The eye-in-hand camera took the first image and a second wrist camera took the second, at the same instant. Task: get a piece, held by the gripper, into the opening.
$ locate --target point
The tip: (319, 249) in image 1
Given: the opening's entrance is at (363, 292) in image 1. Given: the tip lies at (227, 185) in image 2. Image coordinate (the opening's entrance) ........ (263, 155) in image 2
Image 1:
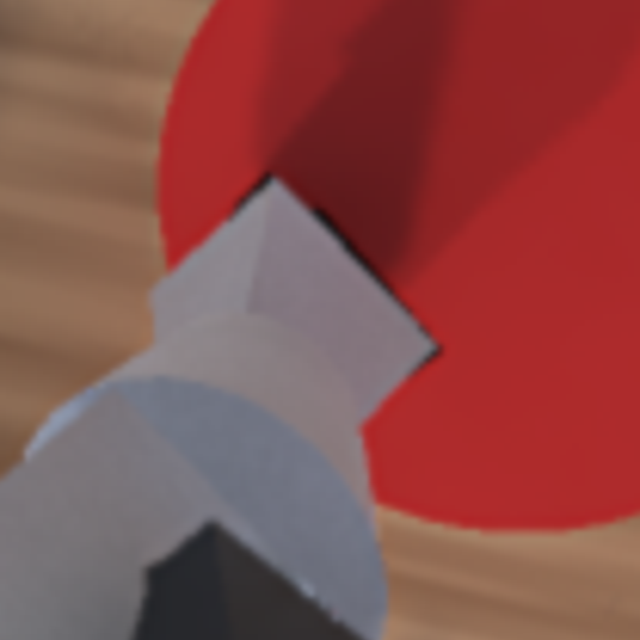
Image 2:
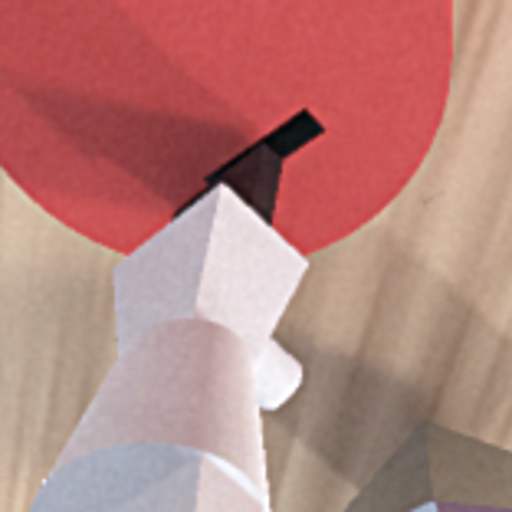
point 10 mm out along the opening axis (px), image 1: (353, 330)
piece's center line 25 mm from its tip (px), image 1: (279, 351)
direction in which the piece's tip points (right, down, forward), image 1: [0.20, -0.23, 0.95]
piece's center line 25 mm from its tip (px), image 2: (200, 303)
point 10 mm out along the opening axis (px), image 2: (254, 197)
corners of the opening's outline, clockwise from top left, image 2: (202, 178), (305, 106), (327, 130), (223, 200)
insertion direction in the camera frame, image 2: [0.20, -0.56, 0.80]
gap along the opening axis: 2 mm
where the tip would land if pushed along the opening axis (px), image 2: (229, 178)
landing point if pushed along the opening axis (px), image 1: (321, 243)

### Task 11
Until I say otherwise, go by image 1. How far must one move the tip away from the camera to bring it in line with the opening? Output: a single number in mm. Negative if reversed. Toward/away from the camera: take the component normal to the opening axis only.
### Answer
3

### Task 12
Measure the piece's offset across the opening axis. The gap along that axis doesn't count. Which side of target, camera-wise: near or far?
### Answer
Near.

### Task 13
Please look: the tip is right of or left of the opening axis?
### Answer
left

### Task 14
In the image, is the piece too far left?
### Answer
Yes

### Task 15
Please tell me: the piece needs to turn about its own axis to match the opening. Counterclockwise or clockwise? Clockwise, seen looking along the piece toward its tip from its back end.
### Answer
clockwise

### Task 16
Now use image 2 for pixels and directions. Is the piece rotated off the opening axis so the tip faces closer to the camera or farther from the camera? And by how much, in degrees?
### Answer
1 degree closer

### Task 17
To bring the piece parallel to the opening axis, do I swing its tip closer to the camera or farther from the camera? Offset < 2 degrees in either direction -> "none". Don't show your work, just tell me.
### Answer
none
